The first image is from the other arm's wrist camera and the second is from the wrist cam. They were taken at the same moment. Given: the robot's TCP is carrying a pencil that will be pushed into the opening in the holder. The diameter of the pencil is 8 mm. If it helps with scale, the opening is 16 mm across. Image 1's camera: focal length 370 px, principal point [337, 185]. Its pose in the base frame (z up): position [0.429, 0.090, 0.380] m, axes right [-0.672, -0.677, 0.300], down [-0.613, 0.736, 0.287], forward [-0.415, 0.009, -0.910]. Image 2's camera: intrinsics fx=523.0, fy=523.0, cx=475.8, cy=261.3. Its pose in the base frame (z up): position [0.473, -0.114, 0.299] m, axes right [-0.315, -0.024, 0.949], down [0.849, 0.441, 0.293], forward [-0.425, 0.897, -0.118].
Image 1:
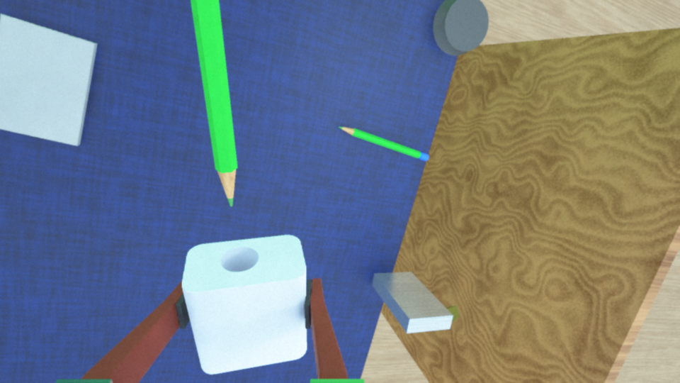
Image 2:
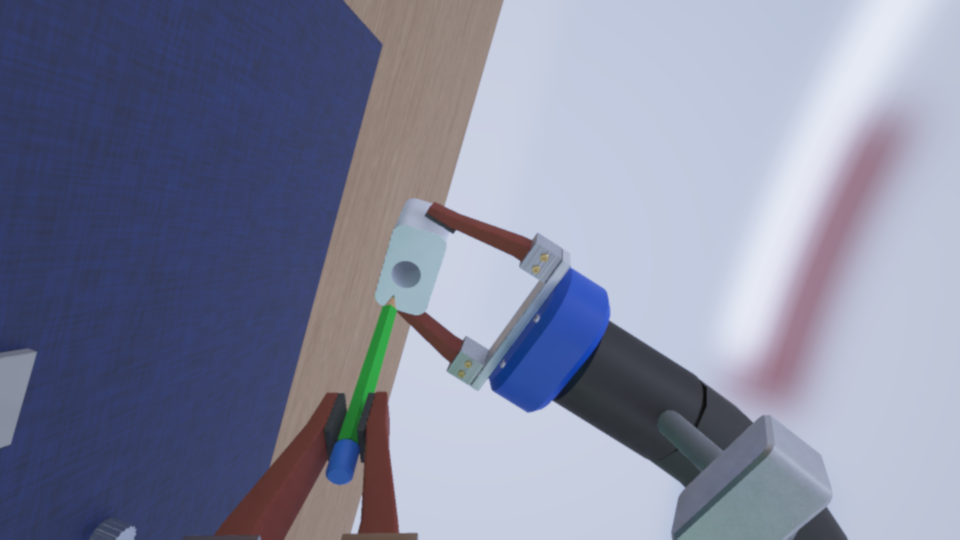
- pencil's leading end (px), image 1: [231, 205]
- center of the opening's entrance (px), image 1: [239, 258]
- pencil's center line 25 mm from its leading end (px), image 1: [224, 149]
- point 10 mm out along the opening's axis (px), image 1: [237, 240]
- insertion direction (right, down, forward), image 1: [-0.04, 0.86, 0.51]
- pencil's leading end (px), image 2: [393, 295]
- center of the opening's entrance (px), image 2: [406, 274]
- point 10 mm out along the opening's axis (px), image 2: [403, 282]
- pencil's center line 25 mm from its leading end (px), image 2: [386, 319]
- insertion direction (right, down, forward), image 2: [-0.01, -0.38, 0.93]
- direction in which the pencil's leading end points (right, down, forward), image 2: [-0.01, -0.38, 0.92]
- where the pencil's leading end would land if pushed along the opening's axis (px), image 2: [400, 274]
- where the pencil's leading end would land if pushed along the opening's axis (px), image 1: [237, 254]

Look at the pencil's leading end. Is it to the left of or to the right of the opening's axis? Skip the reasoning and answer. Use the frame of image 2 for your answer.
left

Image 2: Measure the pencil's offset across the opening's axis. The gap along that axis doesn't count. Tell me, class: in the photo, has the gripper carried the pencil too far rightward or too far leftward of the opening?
It has carried it too far leftward.

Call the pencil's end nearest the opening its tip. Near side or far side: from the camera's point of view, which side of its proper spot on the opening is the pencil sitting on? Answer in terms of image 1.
Far side
